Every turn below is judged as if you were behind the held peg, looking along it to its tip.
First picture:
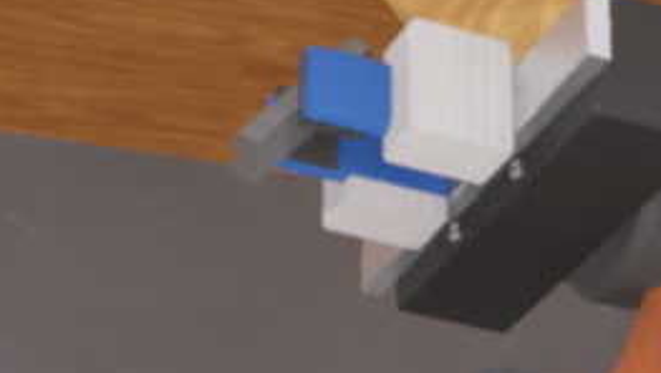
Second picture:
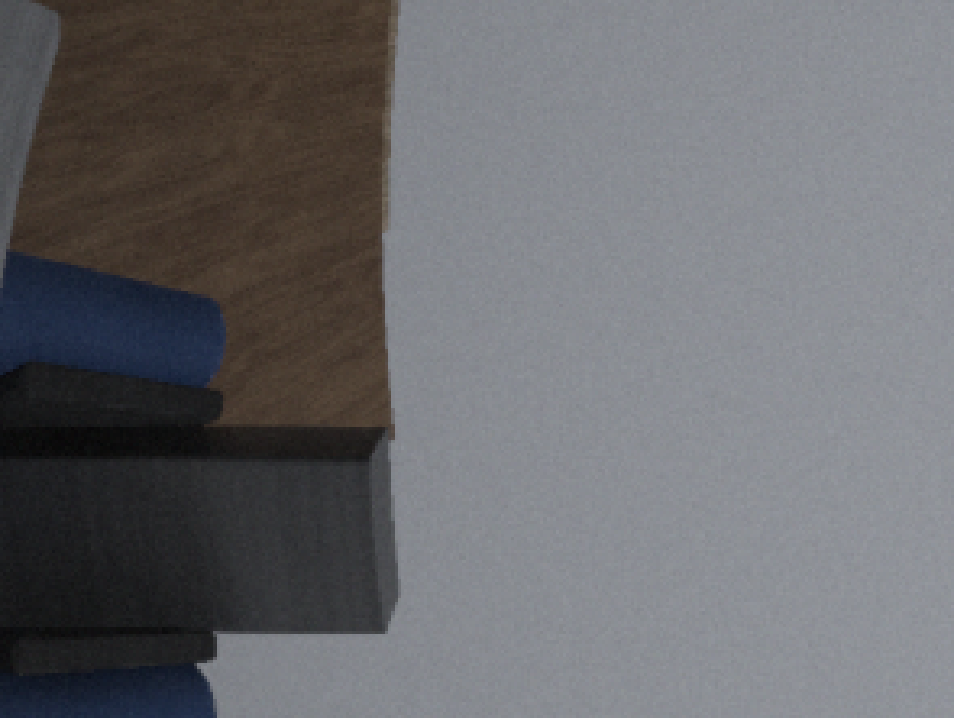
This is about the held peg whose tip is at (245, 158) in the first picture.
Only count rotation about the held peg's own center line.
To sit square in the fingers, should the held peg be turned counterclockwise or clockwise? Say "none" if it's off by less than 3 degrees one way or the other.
Counterclockwise
